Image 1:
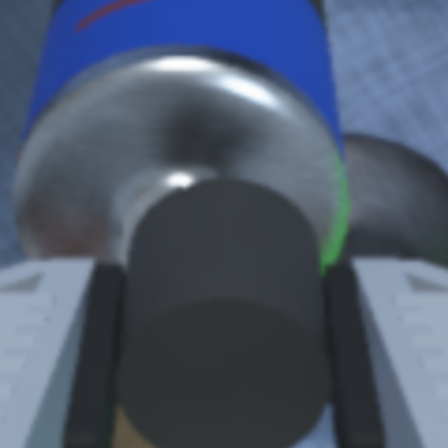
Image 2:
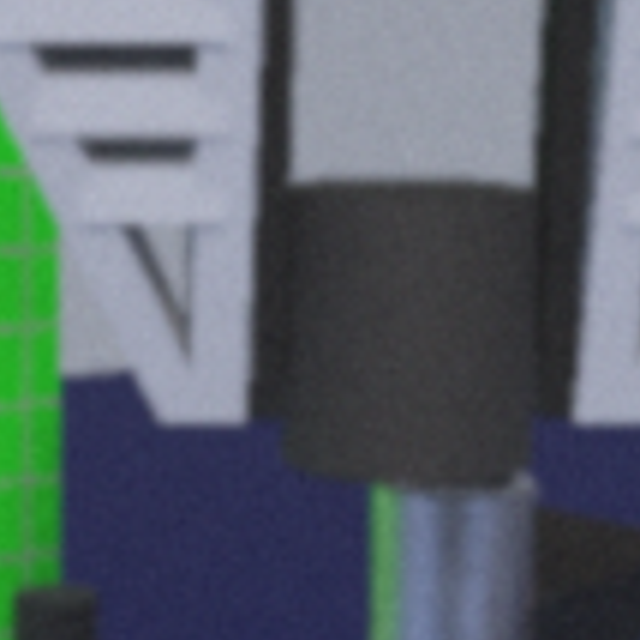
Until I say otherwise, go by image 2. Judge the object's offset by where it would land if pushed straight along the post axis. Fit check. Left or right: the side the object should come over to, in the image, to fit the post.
Right

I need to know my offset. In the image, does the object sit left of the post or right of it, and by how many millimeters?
Left of it, 3.0 mm

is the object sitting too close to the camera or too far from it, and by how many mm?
too close to the camera, 8.1 mm
